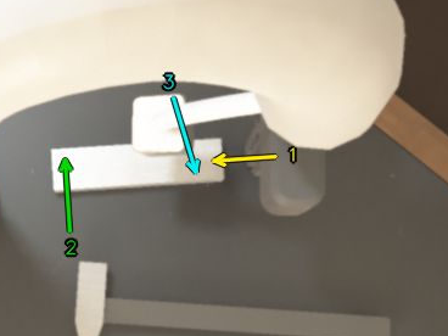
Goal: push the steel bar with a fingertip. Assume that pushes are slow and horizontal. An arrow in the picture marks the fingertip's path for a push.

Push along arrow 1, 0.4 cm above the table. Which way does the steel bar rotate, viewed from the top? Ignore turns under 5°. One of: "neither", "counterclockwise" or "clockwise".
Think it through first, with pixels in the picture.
The push goes from (275, 156) to (214, 160).
In the picture, it goes mostly left.
The center of mass is at (137, 165).
The push's line passes through the center of mass.
Pushing left, through the center of mass, slides it with almost no turn.
Answer: neither
